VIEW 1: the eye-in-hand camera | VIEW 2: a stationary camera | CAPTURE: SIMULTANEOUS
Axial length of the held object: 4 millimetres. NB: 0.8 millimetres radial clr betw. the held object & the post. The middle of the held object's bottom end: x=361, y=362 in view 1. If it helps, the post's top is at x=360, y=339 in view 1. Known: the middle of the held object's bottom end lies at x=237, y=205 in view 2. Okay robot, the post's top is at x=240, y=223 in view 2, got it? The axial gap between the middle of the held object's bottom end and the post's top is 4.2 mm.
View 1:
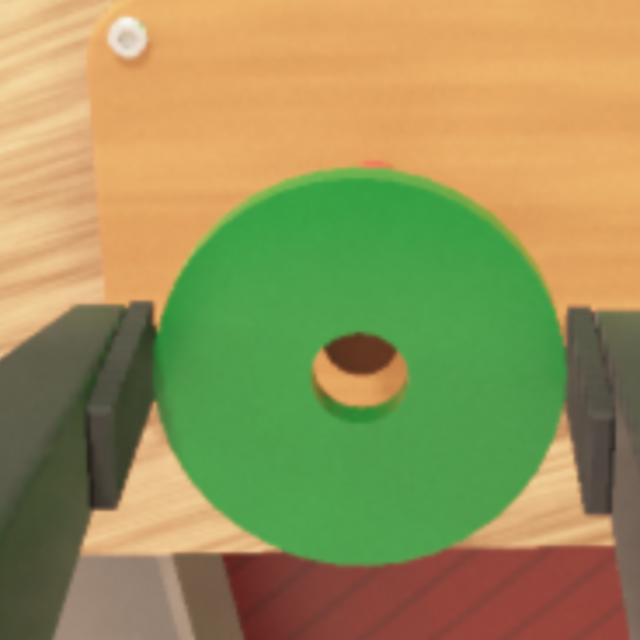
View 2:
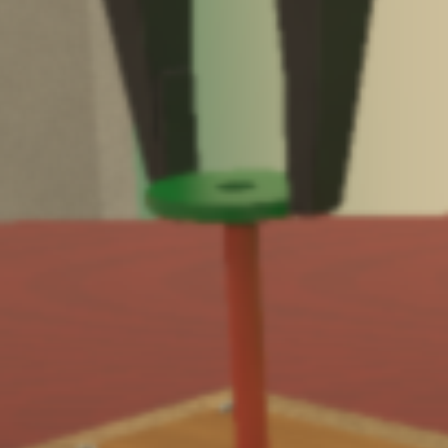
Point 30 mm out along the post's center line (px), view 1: x=349, y=466
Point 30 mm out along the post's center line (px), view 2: x=233, y=86
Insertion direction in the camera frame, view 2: [0.01, 0.96, 0.26]
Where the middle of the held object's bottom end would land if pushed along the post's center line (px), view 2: x=238, y=224
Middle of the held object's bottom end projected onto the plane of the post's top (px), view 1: x=362, y=347
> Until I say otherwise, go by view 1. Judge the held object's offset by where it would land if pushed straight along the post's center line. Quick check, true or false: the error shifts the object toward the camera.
False
